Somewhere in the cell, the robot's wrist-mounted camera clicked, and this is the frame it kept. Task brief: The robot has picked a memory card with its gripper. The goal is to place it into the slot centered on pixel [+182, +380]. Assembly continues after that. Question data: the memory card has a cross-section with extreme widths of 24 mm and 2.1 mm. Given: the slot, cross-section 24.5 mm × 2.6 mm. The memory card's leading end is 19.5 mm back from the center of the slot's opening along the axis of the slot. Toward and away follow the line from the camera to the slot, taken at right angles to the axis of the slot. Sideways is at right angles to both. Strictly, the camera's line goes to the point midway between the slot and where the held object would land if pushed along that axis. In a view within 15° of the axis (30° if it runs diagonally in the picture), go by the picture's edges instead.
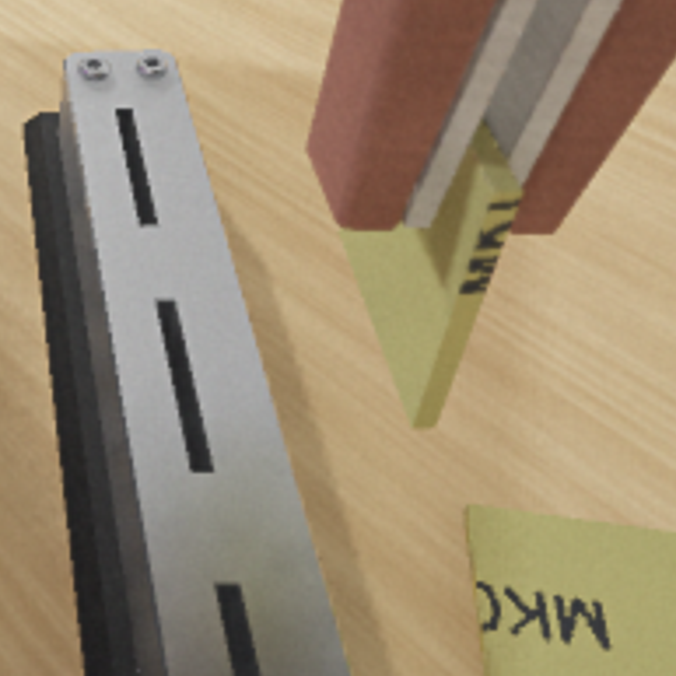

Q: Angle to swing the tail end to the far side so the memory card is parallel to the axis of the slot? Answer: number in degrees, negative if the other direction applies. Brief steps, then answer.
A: If it were straight, the memory card would be seen about 43° from end-on
It's seen about 39° from end-on
Its tail end leans 43 - 39 = 4° to the near side, so its leading end points to the far side
=> 4

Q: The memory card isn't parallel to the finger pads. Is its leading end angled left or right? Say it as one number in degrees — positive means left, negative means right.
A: -9

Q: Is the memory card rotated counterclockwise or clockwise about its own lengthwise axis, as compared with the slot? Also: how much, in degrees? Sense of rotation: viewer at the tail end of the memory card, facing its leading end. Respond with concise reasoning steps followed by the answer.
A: Across its leading end, its midline runs from [371, 324] to [394, 323]
Matched to the slot, that would run from [371, 324] to [394, 323]
So it's rolled about 0°
=> 0°

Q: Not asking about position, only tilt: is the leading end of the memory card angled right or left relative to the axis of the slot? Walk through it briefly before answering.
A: Leading end at [382, 324]
10 mm back along its center line: [400, 259]
If it were straight, that would be at [409, 256]
The difference has a component of 7.8 px left
At about 11.93 px/mm, that's 7.8 / 11.93 = 0.7 mm
Its tail end leans asin(0.7 / 10) = 4° that way, so its leading end points right
=> right

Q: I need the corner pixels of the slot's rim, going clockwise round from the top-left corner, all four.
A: [154, 299], [175, 299], [214, 472], [190, 472]

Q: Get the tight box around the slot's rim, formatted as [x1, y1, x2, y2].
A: [154, 299, 214, 472]

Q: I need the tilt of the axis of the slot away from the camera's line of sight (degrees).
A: 37°

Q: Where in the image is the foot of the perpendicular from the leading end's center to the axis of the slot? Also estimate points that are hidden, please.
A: [206, 270]

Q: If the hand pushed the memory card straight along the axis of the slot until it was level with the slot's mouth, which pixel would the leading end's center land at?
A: [339, 434]
